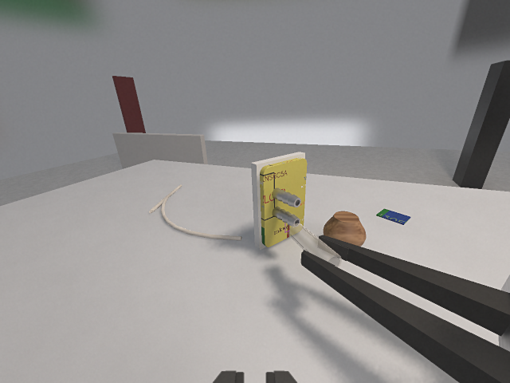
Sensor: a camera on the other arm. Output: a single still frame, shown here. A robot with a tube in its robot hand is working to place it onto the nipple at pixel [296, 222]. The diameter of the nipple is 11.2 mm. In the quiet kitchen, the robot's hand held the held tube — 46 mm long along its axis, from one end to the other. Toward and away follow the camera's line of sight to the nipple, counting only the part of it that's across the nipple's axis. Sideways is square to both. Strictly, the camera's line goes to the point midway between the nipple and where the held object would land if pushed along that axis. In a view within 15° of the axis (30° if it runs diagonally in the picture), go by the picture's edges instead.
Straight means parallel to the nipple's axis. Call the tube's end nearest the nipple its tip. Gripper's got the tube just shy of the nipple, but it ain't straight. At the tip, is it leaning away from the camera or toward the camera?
Away

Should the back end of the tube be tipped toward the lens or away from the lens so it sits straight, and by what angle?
Away from the lens, 12.8°

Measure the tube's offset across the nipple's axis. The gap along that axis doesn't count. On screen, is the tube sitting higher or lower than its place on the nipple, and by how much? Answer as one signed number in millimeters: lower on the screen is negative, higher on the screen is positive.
-6.5 mm

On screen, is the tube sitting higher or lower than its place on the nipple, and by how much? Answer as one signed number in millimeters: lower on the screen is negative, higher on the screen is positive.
-6.5 mm

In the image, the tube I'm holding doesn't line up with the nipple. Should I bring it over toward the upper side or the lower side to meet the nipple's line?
upper

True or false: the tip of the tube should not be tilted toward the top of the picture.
True

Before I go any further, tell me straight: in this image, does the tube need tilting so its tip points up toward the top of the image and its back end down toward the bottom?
No

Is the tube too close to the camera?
Yes.
